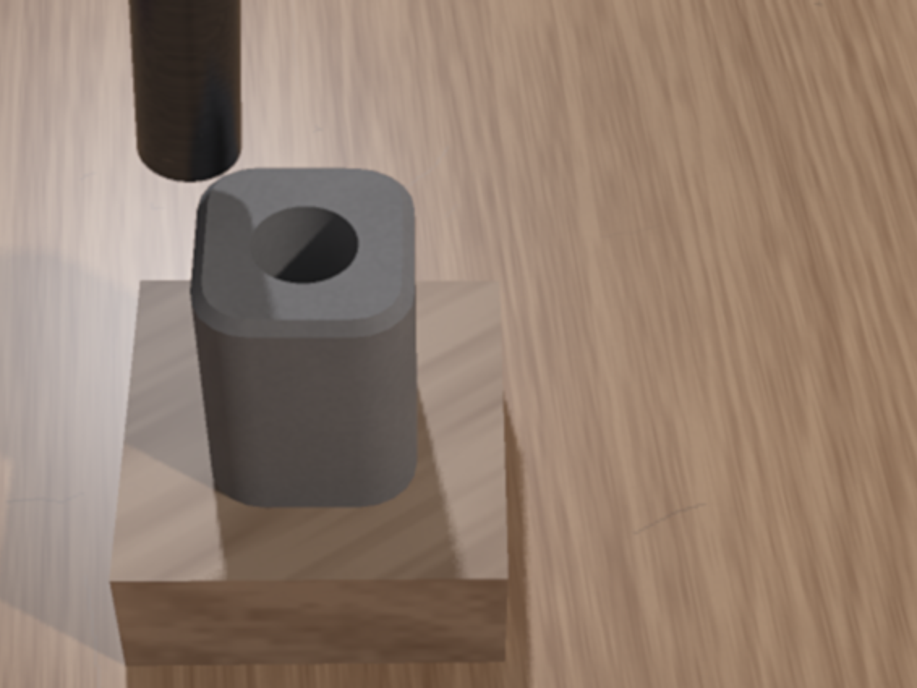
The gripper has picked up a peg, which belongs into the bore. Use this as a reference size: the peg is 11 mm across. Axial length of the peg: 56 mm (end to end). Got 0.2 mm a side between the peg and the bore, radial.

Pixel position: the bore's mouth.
x=304, y=244
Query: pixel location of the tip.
x=189, y=145
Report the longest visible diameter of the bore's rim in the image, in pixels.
109
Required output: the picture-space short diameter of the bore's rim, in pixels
77
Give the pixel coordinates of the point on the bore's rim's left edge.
x=249, y=248
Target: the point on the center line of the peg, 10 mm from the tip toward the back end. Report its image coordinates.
x=187, y=74
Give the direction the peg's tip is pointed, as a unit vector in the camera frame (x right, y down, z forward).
[-0.12, 0.61, 0.78]
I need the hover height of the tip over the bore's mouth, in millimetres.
6.0
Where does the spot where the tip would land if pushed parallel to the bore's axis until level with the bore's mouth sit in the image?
x=194, y=186
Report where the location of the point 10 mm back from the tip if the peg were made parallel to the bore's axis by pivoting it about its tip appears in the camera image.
x=181, y=73
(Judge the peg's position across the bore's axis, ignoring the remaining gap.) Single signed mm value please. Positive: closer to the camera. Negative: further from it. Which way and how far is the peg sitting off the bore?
-9.9
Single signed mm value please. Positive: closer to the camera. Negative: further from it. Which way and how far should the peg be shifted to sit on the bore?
9.9
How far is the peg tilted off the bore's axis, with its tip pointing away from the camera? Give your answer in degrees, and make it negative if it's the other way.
+1
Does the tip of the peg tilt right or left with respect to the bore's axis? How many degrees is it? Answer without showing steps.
3 degrees left
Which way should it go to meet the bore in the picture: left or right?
Right
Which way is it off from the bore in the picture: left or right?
Left
